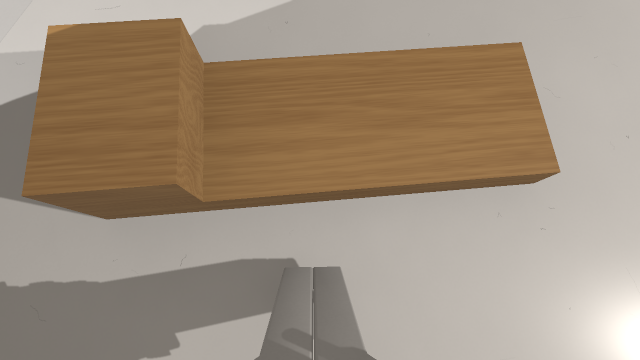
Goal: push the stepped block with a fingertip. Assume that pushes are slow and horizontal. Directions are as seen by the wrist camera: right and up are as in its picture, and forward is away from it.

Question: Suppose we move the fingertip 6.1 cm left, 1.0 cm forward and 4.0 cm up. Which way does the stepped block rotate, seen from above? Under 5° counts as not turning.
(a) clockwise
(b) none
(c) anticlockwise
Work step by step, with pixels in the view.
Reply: The push goes from (312, 287) to (149, 170).
In the view, it goes mostly left.
The center of mass is at (274, 125). Projected to the push's height, it's at (276, 130).
The push's line passes below the center of mass.
Pushing left, below the center of mass, turns it clockwise.
Answer: a
